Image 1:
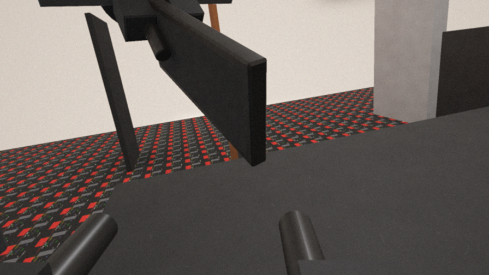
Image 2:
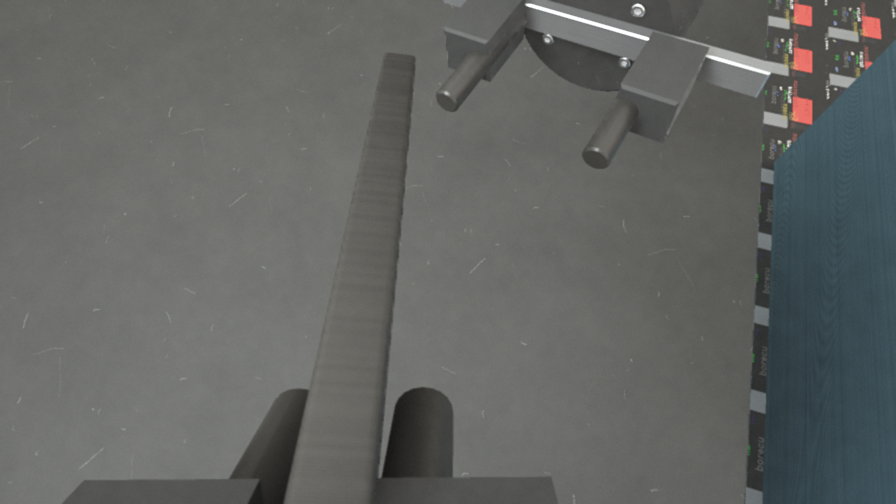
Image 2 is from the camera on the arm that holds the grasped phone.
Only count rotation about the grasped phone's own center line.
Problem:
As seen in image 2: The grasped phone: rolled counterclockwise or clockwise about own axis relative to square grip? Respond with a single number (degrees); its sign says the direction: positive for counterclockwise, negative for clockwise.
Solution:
-9
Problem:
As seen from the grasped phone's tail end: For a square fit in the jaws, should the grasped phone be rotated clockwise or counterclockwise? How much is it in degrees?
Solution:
Counterclockwise, 9°
